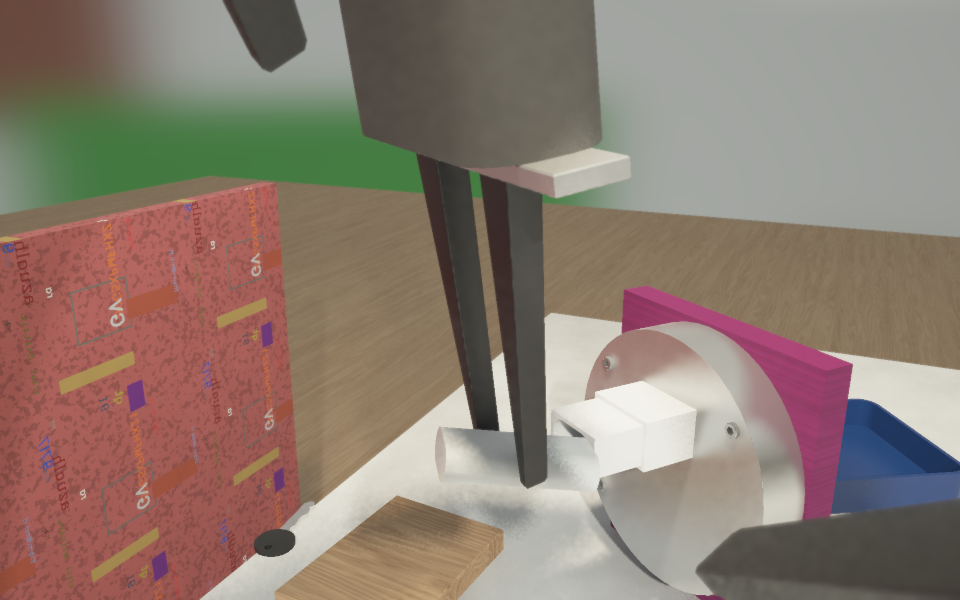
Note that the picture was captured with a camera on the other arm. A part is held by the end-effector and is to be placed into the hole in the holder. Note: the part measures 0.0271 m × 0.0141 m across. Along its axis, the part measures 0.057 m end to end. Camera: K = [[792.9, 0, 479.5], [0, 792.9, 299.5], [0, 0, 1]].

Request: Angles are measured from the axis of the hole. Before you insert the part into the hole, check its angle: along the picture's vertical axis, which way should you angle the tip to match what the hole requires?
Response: Up

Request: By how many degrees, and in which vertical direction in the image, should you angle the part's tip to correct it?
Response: 18° up

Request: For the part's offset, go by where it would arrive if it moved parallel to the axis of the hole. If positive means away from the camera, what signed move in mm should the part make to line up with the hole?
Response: +18.5 mm

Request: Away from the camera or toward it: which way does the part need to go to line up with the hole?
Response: away

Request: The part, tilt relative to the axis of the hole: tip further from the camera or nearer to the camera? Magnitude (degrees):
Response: Nearer, 11°

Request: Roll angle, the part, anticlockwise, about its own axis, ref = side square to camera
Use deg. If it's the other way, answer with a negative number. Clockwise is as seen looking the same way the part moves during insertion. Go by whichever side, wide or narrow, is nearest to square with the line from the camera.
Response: -27

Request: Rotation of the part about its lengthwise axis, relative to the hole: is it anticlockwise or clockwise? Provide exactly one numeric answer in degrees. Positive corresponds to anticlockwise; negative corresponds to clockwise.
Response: -1
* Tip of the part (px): [588, 464]
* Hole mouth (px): [571, 443]
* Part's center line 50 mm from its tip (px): [459, 455]
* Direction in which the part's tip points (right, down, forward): [0.97, 0.11, 0.20]
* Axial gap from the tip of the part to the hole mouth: 6.5 mm
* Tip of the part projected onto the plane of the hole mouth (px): [602, 460]
